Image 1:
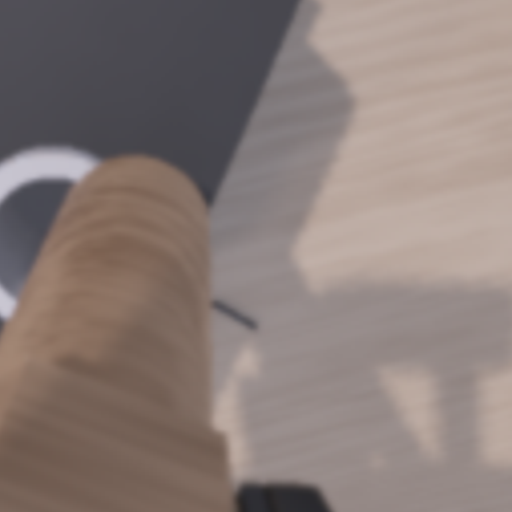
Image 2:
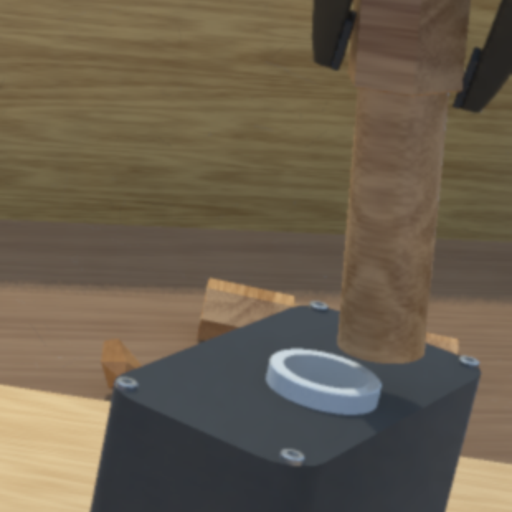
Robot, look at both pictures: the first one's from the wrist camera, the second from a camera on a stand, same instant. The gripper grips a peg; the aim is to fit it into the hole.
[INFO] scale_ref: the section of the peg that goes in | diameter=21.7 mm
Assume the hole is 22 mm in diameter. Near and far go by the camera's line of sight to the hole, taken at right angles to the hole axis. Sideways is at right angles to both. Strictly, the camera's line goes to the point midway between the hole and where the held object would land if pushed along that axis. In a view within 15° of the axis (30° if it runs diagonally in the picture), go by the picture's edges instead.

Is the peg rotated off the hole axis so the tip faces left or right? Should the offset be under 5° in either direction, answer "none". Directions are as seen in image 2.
Right
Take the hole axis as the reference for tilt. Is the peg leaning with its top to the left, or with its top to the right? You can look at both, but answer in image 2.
Top to the left
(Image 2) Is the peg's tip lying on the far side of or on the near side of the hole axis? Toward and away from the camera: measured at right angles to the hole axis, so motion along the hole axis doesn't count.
Far side
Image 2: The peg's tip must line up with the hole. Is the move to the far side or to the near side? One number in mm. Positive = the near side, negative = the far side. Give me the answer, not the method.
5.1
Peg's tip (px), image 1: (135, 229)
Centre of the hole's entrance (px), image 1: (53, 245)
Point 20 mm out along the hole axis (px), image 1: (50, 287)
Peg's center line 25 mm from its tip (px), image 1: (121, 294)
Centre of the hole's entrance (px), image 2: (325, 371)
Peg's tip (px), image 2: (380, 347)
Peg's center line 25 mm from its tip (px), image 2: (388, 257)
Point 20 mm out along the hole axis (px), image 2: (341, 300)
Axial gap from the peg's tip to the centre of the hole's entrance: 8.5 mm
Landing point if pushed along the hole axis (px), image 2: (373, 376)
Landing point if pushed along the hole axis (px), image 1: (131, 214)
